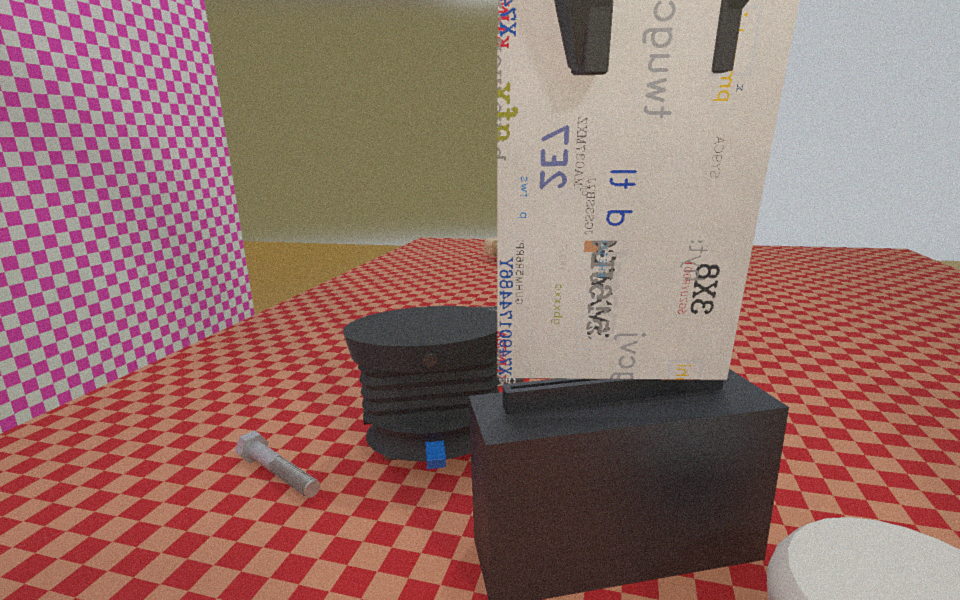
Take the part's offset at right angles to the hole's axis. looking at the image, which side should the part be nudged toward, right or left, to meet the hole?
right
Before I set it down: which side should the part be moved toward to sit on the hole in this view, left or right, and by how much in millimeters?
Right, 1 millimeter
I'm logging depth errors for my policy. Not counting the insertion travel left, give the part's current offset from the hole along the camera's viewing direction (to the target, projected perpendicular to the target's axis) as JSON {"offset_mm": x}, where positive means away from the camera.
{"offset_mm": -8}
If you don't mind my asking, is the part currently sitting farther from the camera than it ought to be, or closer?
closer
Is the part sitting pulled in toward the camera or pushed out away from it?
Pulled in toward the camera, 8 mm.
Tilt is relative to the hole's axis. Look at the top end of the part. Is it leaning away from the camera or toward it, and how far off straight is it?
Toward the camera, 5 degrees
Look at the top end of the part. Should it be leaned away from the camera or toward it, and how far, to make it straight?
Away from the camera, 5 degrees
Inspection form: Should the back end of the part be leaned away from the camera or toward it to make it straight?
The back end should be leaned 5° away from the camera.
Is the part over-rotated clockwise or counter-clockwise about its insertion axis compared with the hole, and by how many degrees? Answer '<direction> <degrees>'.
clockwise 12
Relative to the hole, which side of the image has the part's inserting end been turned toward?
Left
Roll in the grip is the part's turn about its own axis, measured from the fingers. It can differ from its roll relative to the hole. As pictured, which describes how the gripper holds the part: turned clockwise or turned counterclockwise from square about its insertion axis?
It's held turned clockwise from square.
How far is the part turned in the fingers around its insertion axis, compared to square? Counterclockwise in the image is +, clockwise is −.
-13°
